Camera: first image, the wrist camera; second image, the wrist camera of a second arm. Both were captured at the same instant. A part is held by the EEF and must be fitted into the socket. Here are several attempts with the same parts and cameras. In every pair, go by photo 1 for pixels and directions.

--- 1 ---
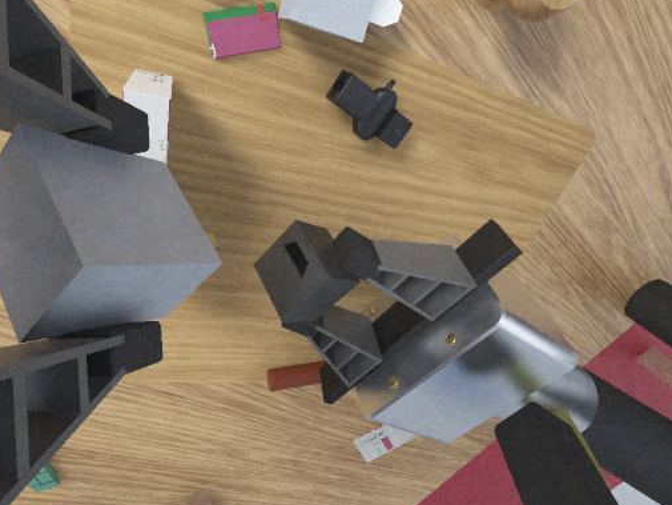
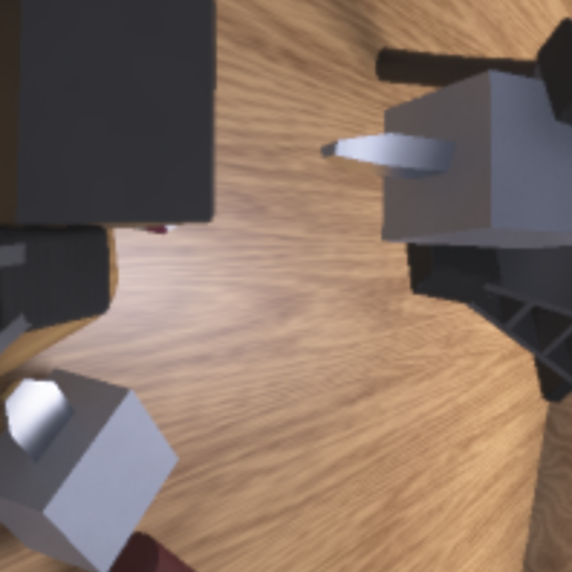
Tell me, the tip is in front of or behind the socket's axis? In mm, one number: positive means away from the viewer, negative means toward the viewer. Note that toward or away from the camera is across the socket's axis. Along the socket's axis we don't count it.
8
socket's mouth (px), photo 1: x=296, y=256
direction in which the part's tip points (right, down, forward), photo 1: [0.46, -0.01, 0.89]

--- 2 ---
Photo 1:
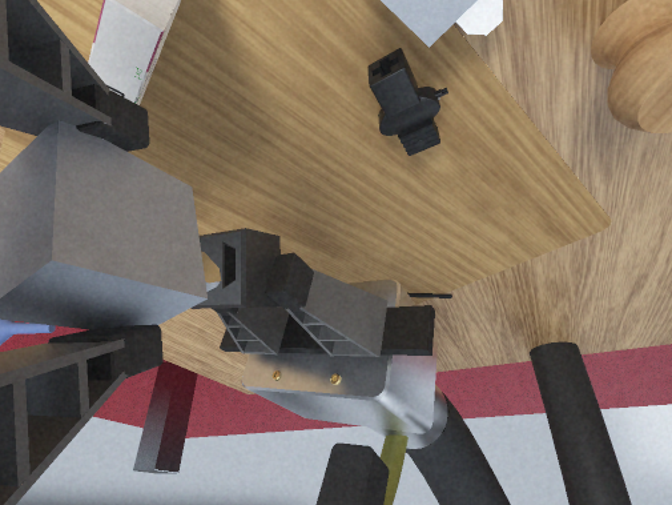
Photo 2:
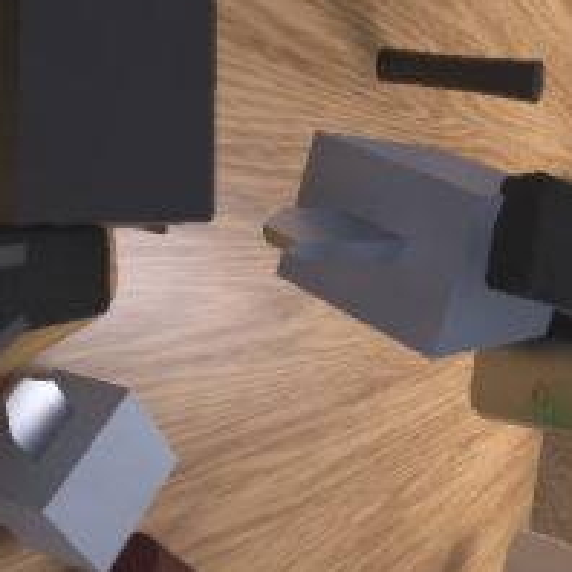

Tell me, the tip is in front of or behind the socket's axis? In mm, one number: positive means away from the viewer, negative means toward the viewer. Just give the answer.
-10
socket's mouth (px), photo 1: x=228, y=264
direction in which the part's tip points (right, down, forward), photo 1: [0.51, 0.26, 0.82]
